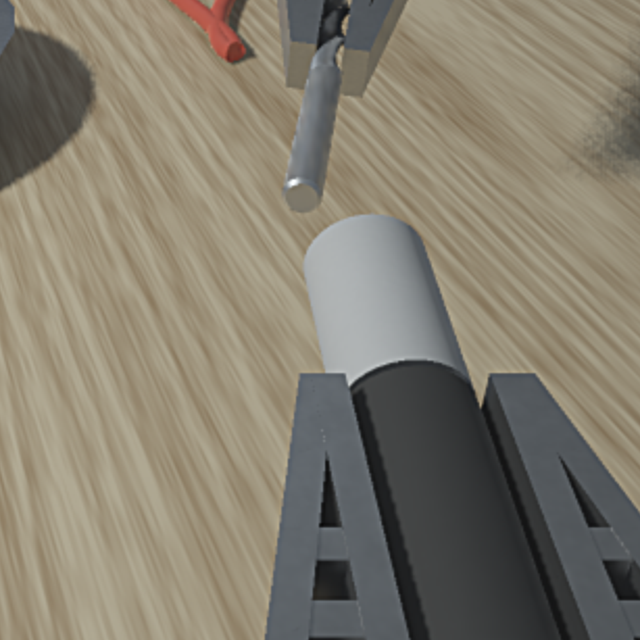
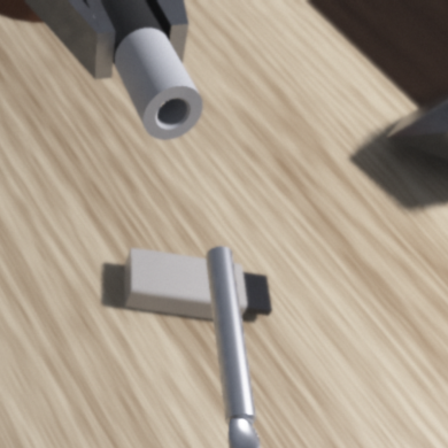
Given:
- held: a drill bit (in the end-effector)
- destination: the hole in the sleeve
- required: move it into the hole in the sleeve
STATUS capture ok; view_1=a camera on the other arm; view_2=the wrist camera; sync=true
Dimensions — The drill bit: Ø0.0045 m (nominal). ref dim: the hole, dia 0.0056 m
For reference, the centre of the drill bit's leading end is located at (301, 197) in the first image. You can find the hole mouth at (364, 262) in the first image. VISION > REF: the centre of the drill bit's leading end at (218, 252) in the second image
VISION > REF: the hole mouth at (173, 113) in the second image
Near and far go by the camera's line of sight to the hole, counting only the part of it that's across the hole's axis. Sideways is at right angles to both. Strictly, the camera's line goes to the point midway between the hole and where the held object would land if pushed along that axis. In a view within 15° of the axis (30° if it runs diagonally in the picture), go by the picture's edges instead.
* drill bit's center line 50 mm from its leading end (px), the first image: (335, 25)
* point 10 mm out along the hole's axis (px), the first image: (346, 198)
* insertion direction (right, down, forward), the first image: [0.00, 0.57, -0.82]
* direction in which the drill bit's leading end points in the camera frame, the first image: [-0.24, 0.48, -0.85]
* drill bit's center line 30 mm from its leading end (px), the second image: (240, 413)
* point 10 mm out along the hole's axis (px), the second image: (191, 149)
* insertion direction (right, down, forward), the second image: [-0.25, -0.79, 0.56]
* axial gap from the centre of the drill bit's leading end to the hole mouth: 24 mm
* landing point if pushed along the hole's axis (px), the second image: (172, 160)
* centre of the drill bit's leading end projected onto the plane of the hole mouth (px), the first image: (336, 348)

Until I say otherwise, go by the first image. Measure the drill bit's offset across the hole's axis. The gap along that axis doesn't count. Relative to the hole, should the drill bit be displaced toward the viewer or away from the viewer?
Toward the viewer

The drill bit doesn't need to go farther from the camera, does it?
No, it doesn't.

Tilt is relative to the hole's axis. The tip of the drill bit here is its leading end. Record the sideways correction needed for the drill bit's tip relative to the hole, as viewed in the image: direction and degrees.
Right, 12°

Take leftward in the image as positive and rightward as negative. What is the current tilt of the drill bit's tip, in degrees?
12°

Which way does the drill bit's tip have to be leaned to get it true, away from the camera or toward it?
Away

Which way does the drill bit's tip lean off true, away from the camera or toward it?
Toward
